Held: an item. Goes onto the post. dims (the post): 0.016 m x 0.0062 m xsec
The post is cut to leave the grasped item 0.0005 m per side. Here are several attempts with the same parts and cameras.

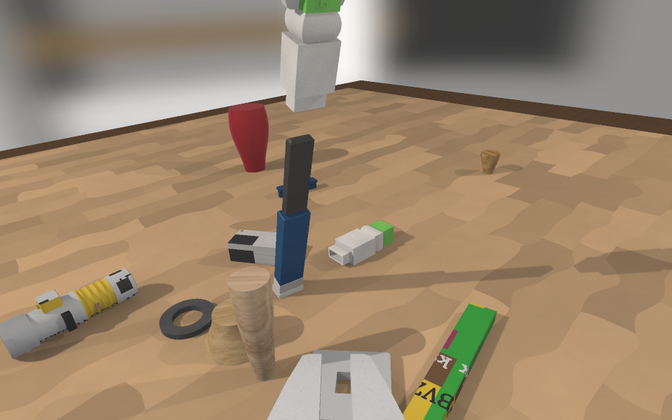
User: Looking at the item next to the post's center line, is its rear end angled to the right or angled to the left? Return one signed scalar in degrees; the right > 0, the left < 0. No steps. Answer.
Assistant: 0

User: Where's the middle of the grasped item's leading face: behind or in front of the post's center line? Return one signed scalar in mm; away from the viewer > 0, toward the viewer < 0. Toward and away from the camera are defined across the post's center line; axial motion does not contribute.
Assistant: 4.0

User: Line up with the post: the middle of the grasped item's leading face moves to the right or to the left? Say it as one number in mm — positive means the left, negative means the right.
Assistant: 1.3
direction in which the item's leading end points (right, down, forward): [-0.13, 0.73, 0.67]

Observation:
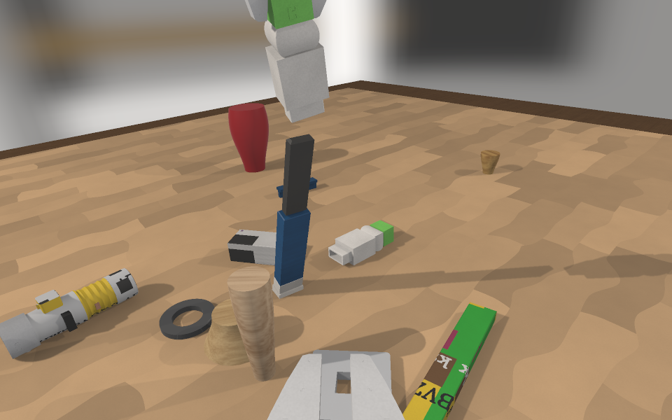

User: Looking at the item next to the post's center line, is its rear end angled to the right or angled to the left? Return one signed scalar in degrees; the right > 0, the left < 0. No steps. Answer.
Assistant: -13

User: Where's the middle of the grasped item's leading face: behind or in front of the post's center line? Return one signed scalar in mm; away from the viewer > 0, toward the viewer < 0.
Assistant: 1.1

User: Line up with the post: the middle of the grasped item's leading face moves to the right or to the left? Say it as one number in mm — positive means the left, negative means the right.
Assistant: 1.4
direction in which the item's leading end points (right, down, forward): [0.09, 0.68, 0.73]

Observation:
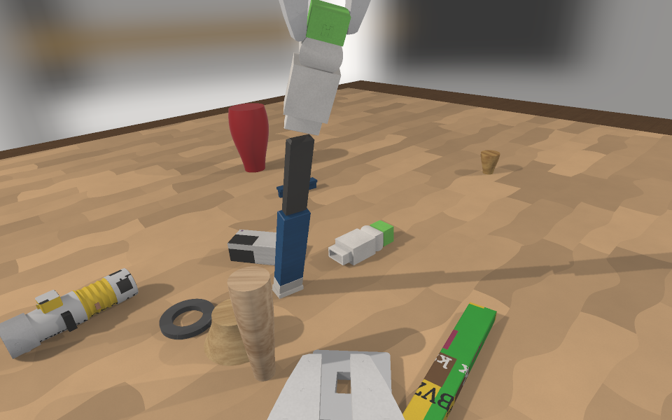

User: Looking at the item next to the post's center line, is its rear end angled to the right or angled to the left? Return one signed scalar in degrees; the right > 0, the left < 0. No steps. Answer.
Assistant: 8

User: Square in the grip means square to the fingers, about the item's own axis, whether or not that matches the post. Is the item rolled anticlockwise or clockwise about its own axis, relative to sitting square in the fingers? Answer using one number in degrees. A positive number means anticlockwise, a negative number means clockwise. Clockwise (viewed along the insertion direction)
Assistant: -28

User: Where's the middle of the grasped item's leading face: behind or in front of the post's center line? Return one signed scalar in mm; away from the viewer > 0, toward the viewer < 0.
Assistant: 0.1

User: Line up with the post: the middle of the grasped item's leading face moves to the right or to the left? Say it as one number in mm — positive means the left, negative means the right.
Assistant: 0.0
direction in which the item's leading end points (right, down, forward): [-0.26, 0.75, 0.61]

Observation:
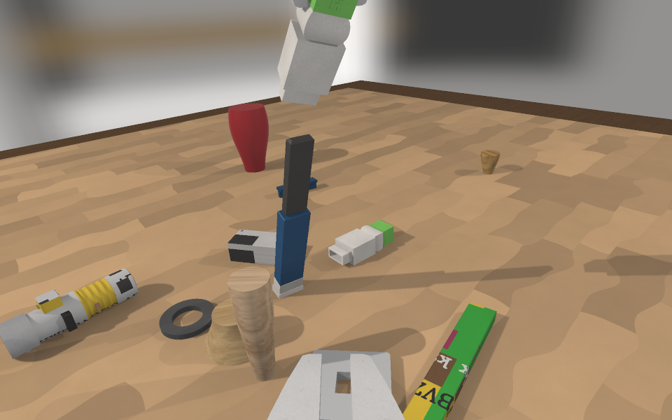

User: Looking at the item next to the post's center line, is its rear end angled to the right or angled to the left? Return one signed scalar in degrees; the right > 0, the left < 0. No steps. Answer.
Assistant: 12

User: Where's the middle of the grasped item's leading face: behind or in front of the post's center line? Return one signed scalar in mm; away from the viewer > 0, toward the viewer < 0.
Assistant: 2.2

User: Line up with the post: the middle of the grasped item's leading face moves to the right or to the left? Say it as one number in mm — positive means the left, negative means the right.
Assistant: -3.6
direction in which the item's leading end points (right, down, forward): [-0.34, 0.60, 0.72]

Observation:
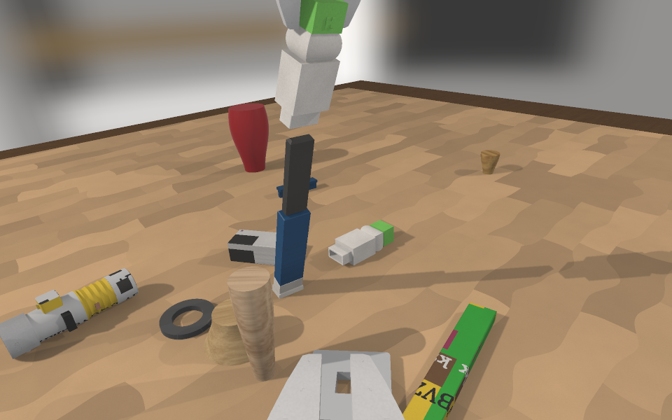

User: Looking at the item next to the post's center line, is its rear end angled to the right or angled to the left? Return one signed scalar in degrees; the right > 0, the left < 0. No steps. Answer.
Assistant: 5

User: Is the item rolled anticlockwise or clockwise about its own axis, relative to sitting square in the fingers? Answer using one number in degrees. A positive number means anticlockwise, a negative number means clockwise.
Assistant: 13

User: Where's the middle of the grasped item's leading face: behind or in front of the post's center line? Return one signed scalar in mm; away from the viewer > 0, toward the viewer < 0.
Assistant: -1.0

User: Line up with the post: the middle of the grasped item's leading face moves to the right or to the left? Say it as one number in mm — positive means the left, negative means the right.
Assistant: -1.7
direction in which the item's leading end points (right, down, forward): [-0.22, 0.75, 0.63]

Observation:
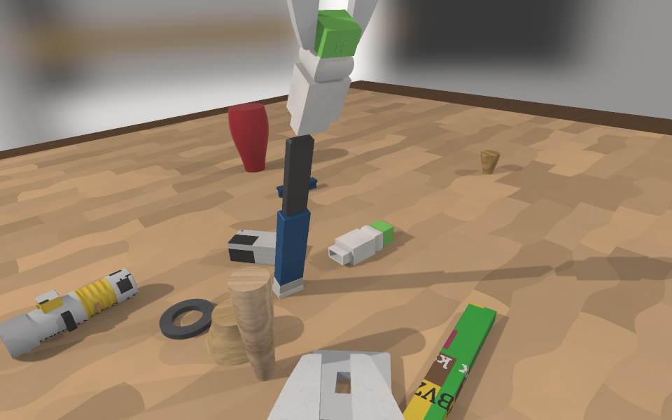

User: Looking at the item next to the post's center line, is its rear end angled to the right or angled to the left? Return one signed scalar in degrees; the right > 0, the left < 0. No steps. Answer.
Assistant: 7

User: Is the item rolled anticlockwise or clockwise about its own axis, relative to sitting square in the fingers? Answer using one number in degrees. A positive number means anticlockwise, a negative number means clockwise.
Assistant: 0

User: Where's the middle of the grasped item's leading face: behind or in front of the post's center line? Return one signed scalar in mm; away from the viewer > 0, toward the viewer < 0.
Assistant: 2.1

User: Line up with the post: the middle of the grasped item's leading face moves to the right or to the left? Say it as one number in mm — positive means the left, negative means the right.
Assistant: 4.4
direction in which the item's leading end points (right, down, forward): [-0.24, 0.59, 0.77]

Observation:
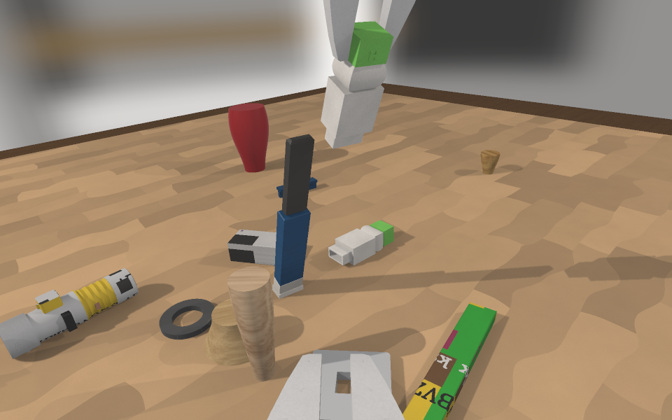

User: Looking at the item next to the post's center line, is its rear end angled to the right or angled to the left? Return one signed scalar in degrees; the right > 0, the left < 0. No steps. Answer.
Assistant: 2

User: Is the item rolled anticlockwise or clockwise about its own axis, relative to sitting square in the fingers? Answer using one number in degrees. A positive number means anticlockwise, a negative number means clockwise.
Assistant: -2

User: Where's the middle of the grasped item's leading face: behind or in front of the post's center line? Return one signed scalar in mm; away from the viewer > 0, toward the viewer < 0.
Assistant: 1.8

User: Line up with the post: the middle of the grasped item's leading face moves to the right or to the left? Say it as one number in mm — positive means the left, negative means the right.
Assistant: 25.3
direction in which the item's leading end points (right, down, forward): [-0.17, 0.67, 0.72]

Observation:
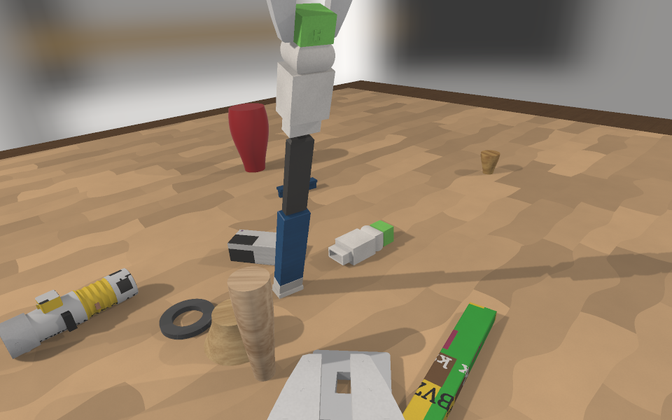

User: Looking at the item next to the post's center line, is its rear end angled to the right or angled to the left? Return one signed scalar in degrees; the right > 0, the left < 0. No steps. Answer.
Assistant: 0

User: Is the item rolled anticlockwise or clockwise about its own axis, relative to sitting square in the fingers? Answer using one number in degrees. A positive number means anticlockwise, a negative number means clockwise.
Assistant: 0

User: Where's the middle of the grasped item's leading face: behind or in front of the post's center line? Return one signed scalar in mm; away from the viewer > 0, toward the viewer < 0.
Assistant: 0.0

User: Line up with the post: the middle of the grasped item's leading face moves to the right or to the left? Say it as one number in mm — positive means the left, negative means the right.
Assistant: 0.0
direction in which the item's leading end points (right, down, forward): [-0.13, 0.73, 0.67]
